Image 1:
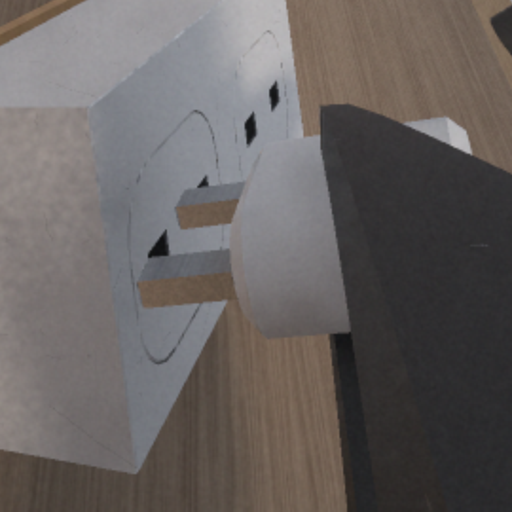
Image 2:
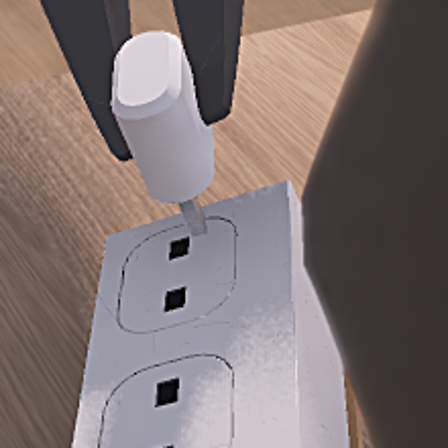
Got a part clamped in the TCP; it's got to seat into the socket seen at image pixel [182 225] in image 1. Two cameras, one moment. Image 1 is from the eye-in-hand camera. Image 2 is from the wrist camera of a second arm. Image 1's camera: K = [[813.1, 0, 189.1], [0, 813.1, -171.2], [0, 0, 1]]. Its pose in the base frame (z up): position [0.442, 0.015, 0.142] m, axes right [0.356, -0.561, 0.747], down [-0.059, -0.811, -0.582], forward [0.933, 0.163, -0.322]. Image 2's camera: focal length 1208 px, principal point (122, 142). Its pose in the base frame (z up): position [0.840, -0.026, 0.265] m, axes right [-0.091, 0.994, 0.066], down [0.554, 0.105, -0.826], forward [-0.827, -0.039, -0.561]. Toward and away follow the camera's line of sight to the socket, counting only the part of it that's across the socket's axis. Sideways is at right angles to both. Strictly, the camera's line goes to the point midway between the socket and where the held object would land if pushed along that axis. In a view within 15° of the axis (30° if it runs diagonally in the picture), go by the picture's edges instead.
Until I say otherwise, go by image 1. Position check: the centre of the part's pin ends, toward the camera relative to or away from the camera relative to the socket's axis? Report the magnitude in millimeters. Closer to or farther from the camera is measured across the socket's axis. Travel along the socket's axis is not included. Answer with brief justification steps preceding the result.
Image 1: leading end at (163, 243), socket at (182, 225)
Image 2: leading end at (199, 201), socket at (177, 273)
Let g be the gap along the axis, d the offset away from image 1's camera, and s the offset downward in image 1
s ≈ 2.9 mm
In image 1 it looks -2.9 mm out along the axis: 0.92 g + 0.38 d = -2.9
In image 2 it looks 15.4 mm across the axis (right is positive): -0.77 d - 0.64 s = 15.4
Solving: g = 6.1 mm, d = -22.4 mm
Answer: toward, 22.4 mm

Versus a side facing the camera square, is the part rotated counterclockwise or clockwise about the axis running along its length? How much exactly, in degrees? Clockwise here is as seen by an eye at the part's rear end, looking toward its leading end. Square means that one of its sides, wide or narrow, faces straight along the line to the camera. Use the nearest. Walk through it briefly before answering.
Across its leading end, its midline runs from (160, 231) to (166, 255)
Square to the camera, that would run from (162, 229) to (164, 257)
So it's rolled about 27° counterclockwise
Answer: counterclockwise, 27°

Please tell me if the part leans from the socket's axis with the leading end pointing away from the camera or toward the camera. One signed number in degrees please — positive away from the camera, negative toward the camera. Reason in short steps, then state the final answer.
If it were straight, the part would be seen about 66° from end-on
It's seen about 70° from end-on
Its rear end leans 70 - 66 = 4° away from the camera, so its leading end points toward the camera
Answer: -4

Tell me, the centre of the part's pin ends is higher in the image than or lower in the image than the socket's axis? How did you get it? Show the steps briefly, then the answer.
Leading end at (163, 243), socket at (182, 225)
Gap along the axis ≈ 6.3 mm
Pushed straight in, it lands at (128, 240)
Its miss has a component of 18.4 px down in the image
Scale that way ≈ 6.3 px/mm
Offset = 18.4 / 6.3 = 2.9 mm
Answer: lower
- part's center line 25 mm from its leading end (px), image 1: (314, 225)
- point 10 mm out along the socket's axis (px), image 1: (232, 228)
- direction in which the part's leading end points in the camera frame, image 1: [-0.94, 0.23, 0.24]
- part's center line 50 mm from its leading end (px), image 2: (144, 68)
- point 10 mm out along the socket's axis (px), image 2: (162, 246)
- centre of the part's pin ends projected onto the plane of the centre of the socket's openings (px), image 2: (207, 218)

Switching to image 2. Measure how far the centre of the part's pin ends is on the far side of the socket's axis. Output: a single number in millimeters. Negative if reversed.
17.1

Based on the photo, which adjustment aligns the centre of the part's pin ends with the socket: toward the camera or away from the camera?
toward
